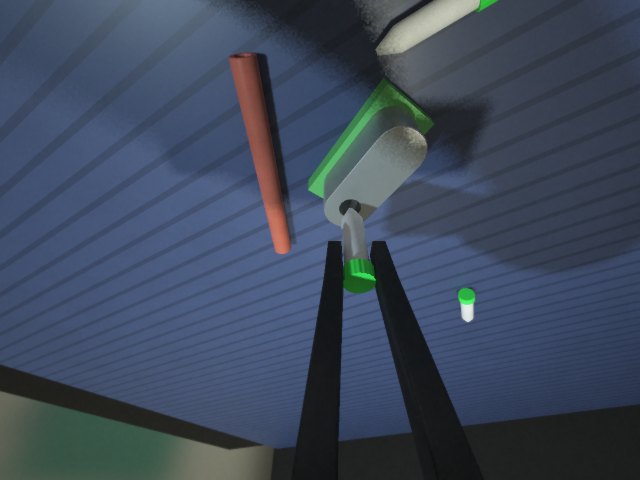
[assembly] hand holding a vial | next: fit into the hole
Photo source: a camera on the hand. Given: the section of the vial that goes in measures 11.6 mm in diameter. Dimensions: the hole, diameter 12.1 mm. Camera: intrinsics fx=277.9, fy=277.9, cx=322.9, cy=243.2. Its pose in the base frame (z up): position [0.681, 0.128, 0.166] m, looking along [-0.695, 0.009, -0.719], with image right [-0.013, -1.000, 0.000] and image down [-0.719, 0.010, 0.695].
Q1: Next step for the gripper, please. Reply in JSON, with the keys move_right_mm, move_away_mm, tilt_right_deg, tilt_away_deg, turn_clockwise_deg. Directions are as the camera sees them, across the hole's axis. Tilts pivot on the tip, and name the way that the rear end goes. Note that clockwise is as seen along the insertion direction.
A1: {"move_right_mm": -0.2, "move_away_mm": 0.0, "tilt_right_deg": 0, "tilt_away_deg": 0, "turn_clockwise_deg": 0}
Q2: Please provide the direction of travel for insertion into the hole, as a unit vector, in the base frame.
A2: [0.00, 0.00, -1.00]
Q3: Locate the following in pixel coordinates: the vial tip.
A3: (350, 209)
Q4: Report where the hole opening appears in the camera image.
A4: (350, 208)
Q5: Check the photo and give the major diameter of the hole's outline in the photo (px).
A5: 21 px
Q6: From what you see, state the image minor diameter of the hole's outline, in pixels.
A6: 17 px
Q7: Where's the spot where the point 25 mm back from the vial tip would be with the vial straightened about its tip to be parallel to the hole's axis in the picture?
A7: (354, 240)
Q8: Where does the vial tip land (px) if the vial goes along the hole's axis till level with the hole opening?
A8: (350, 208)
